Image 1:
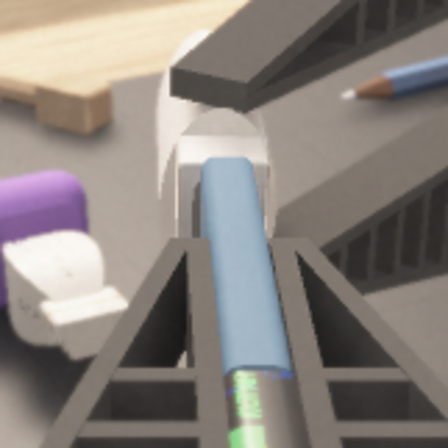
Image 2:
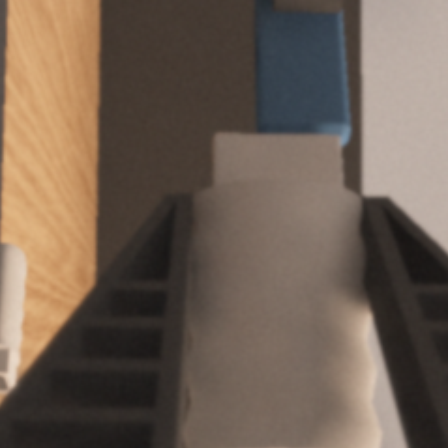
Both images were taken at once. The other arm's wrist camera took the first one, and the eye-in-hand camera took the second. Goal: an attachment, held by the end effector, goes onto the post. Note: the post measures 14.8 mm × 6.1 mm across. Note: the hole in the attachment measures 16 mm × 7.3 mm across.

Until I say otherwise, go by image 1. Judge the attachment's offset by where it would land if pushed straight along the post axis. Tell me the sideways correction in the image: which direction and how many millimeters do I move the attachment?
Right, 0.9 mm
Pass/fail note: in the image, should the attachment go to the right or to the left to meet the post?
To the right
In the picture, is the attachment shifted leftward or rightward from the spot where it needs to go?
It's shifted leftward.
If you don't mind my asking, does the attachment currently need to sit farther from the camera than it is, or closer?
closer
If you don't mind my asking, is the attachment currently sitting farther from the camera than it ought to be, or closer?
farther
